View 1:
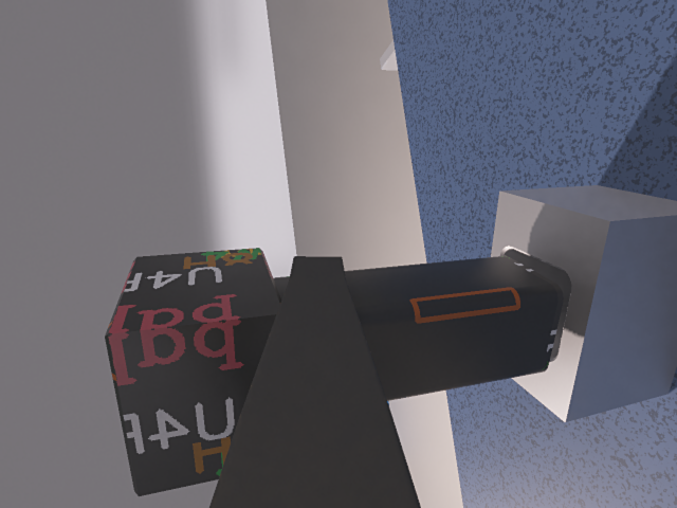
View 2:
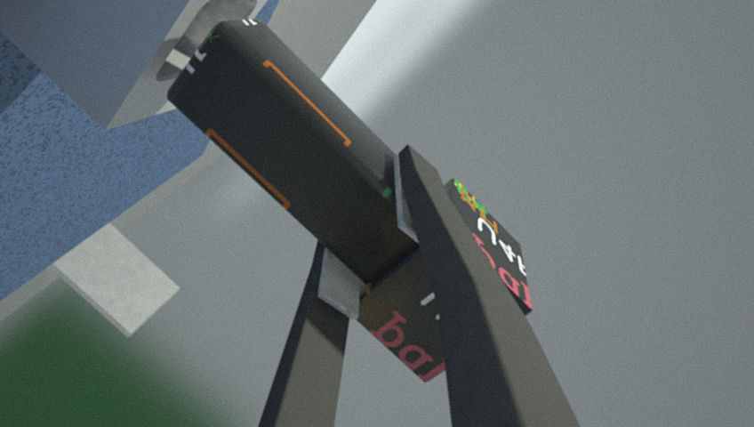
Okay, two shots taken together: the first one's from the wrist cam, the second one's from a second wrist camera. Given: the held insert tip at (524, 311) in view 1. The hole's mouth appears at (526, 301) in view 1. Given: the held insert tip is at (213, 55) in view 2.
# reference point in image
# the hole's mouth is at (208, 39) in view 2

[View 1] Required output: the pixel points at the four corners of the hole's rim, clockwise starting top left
(503, 245), (571, 275), (553, 364), (492, 321)

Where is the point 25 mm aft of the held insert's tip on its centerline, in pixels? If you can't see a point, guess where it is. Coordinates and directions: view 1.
(464, 319)

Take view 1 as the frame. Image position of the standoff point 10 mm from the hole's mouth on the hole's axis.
(505, 304)

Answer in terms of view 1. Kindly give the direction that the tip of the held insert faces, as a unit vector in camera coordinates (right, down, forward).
[0.96, -0.08, 0.27]

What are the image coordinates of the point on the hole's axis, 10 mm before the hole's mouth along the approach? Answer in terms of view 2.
(229, 60)

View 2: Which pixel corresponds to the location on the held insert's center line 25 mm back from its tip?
(268, 108)

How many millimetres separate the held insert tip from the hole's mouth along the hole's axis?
7.0 mm

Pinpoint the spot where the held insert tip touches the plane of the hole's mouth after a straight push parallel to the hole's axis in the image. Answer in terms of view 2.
(198, 40)

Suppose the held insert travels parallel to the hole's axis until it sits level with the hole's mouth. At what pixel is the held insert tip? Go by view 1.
(539, 308)

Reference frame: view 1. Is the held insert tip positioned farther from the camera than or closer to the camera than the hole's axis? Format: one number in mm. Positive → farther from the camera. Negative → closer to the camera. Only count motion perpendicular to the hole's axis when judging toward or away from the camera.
-5.7

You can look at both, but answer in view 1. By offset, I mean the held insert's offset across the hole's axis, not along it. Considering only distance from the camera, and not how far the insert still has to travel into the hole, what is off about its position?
It is too close to the camera

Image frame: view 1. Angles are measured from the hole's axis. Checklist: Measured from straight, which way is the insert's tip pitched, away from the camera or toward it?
The tip is pitched 2.2° toward the camera.

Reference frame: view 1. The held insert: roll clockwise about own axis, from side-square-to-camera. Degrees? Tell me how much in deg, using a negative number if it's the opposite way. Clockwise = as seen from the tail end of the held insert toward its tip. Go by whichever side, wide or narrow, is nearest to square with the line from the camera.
32.7

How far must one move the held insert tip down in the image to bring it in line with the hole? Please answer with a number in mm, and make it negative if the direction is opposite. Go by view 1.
-3.3

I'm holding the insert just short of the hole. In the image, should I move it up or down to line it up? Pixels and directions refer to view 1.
up

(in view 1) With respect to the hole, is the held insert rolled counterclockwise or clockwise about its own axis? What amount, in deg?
1.9° clockwise

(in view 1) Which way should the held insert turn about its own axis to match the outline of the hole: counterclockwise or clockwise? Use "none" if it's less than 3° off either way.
none

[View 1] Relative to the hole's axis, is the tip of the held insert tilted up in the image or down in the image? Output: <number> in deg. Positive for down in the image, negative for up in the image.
1.3
